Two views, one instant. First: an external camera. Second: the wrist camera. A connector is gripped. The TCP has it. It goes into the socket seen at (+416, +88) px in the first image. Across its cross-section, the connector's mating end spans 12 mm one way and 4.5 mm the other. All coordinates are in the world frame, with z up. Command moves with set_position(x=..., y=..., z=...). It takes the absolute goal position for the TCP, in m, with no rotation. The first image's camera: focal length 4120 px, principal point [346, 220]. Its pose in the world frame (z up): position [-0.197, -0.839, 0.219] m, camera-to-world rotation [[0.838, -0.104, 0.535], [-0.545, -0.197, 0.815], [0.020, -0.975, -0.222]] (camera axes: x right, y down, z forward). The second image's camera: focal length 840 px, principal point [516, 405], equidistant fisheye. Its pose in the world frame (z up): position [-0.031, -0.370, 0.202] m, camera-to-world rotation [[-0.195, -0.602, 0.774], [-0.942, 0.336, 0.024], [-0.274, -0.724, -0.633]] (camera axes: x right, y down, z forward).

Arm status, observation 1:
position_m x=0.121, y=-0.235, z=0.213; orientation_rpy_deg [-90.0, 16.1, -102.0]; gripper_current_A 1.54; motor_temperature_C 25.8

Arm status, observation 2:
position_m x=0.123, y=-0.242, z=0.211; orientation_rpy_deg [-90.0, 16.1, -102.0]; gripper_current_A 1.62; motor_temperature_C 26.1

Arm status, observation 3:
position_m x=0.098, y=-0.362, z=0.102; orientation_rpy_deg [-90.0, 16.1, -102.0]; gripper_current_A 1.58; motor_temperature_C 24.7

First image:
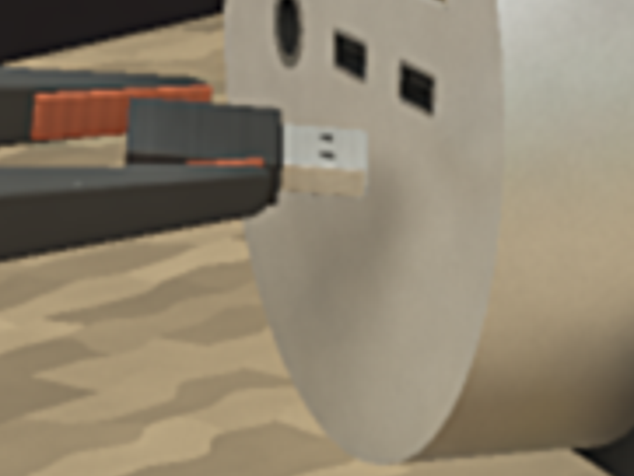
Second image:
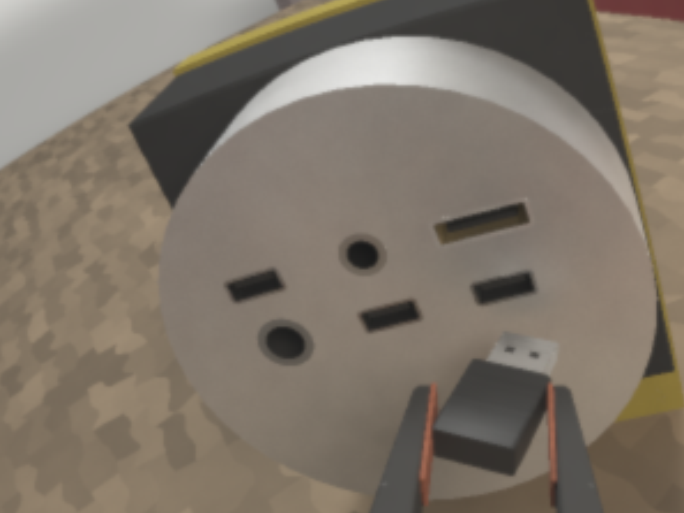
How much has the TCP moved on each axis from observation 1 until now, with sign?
x=-0.023, y=-0.127, z=-0.111
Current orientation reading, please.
[-90.0, 16.1, -102.0]
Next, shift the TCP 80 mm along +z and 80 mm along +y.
set_position(x=0.098, y=-0.282, z=0.182)
